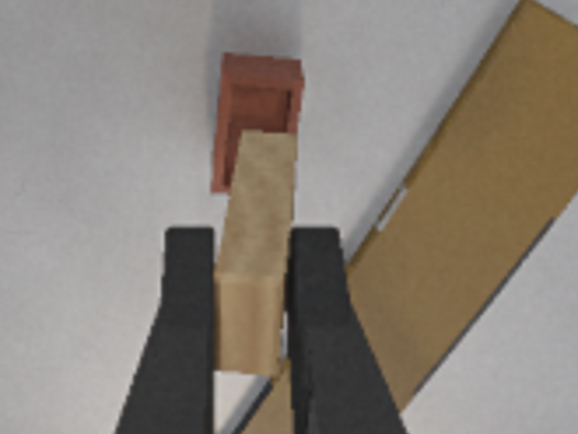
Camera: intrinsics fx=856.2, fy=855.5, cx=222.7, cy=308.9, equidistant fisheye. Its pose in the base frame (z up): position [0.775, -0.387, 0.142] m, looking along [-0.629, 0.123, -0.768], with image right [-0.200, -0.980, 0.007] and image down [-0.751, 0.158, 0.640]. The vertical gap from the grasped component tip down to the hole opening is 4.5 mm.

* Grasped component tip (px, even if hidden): [269, 177]
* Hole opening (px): [256, 139]
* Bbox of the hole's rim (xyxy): [221, 84, 292, 190]
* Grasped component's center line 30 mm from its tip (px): [253, 291]
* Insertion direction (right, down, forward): [-0.01, -0.64, 0.77]
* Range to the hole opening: 15.1 cm
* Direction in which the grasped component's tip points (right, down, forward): [0.12, -0.68, 0.72]
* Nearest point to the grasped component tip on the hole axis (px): [257, 151]
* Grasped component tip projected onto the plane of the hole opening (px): [267, 164]
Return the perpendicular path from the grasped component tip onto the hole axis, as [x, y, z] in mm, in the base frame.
[5.4, 1.1, 0.0]
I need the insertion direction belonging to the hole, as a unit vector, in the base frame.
[0.00, 0.00, -1.00]
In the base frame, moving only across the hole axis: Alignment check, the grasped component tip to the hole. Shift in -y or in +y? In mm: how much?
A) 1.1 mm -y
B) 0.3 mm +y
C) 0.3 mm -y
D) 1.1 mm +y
D
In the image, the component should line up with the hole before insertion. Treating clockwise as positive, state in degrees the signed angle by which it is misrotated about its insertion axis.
-5°
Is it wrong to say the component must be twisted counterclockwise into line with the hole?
Yes
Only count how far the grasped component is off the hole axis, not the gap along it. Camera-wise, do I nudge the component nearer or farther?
nearer
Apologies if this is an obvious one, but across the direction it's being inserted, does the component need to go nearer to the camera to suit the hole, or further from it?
nearer
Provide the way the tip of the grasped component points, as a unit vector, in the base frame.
[0.03, -0.14, -0.99]
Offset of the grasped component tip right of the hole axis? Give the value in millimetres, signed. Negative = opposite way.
1.6
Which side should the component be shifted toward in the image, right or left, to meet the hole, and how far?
Left, 1.6 mm
